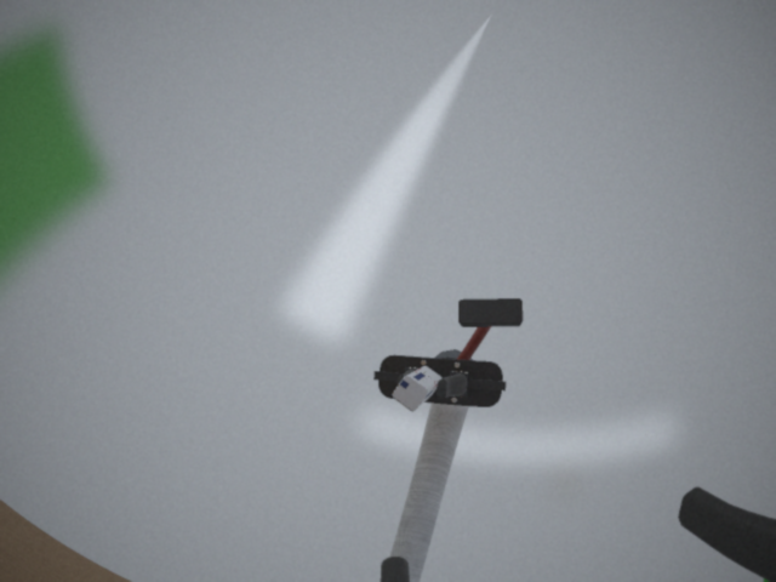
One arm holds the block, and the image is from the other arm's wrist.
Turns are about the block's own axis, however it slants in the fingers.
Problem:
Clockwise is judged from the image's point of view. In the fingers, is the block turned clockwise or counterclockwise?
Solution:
Clockwise

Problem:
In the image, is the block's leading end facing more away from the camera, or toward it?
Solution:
Toward
